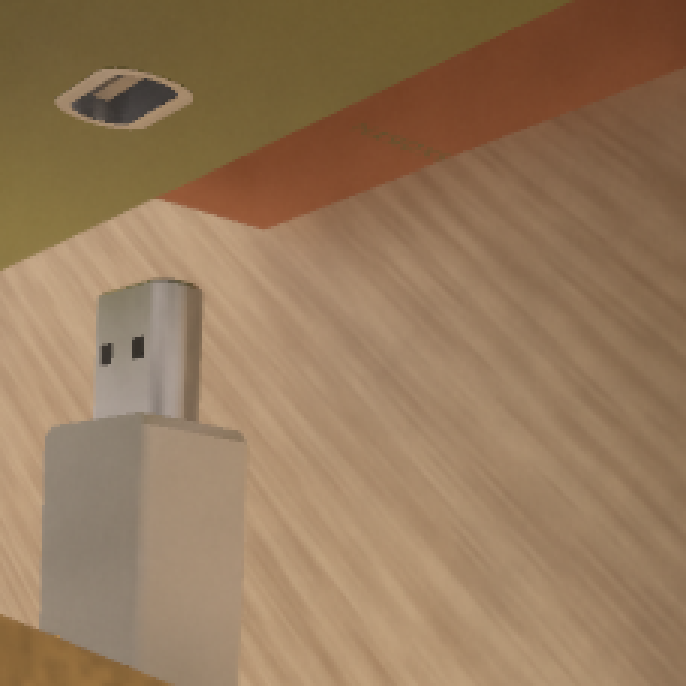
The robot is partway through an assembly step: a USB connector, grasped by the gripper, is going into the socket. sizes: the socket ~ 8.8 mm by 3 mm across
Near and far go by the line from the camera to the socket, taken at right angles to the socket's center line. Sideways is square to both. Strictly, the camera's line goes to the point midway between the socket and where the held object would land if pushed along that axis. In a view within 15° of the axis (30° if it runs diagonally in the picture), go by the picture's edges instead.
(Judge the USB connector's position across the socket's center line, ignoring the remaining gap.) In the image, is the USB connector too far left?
No

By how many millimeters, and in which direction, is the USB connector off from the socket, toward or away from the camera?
3.2 mm toward the camera

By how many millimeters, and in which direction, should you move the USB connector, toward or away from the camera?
3.2 mm away from the camera

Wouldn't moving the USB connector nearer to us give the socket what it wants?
No
